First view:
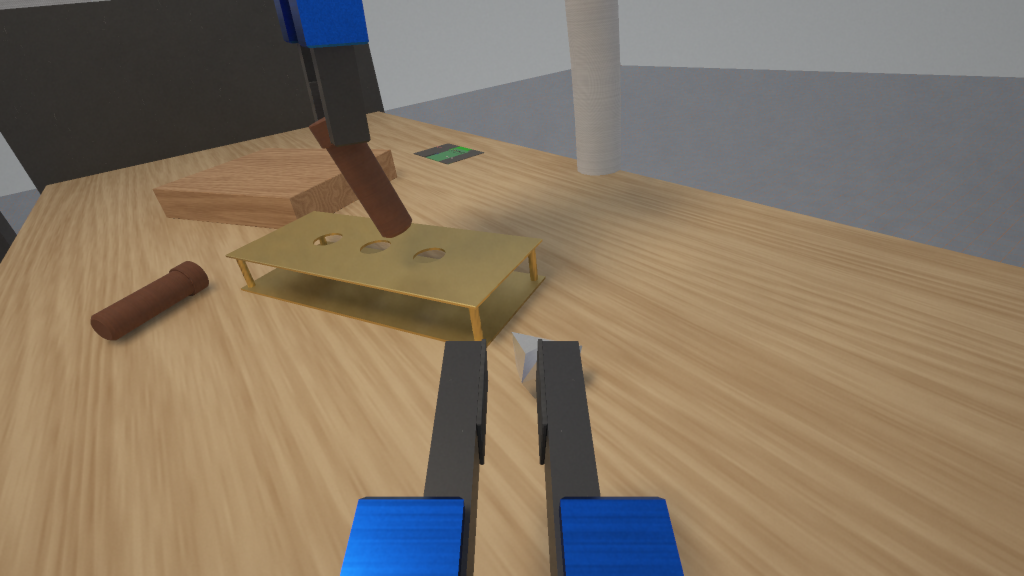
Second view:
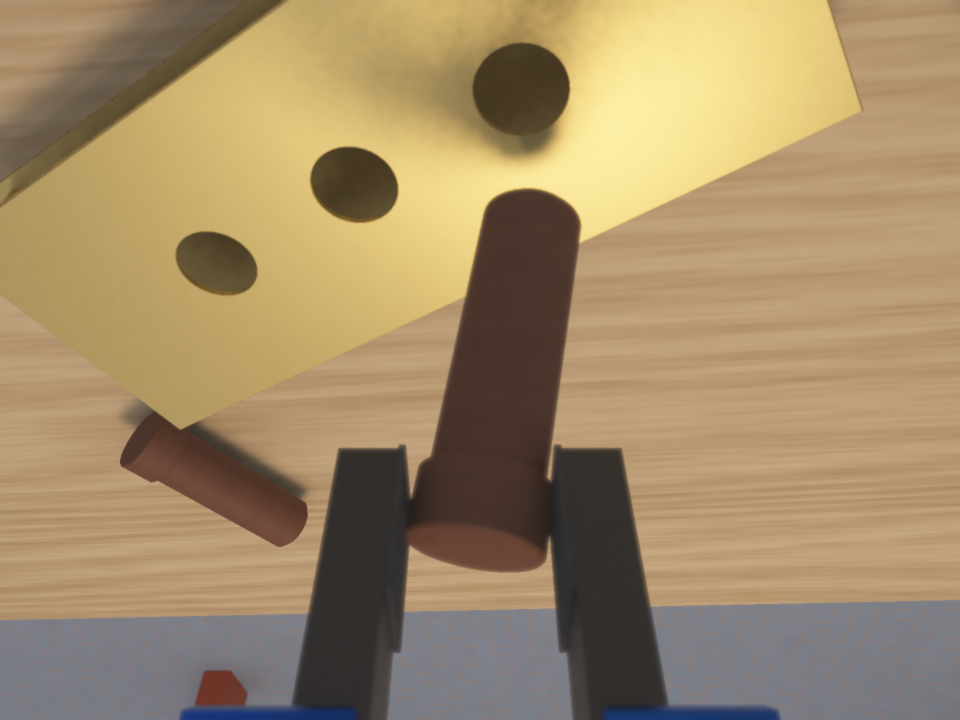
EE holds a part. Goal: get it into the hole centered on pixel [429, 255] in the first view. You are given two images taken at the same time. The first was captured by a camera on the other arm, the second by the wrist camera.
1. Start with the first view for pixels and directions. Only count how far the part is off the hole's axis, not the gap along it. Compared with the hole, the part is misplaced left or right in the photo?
Left
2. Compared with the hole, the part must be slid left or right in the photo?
Right
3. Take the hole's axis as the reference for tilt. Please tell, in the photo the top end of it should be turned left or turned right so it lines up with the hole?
right
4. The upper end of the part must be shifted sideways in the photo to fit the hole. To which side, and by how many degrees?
Right, 17°
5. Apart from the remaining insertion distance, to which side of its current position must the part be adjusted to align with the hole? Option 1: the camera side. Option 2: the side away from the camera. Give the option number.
2
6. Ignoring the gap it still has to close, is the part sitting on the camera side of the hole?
Yes
